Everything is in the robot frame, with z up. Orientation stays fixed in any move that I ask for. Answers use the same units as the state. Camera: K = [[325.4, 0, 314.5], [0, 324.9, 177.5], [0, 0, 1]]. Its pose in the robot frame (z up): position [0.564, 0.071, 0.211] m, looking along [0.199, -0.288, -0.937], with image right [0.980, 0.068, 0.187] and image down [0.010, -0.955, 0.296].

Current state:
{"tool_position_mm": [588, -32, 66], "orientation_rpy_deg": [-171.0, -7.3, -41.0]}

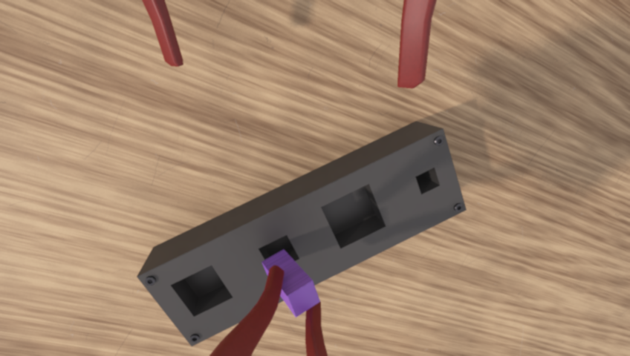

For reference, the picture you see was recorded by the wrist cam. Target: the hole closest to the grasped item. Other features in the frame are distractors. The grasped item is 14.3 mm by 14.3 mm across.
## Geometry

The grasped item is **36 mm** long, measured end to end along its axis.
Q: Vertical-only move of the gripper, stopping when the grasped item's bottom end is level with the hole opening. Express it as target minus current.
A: [0, 0, -10]
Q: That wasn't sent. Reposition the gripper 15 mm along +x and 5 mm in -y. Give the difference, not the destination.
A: [15, -5, 0]
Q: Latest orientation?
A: [-171.0, -7.3, -41.0]
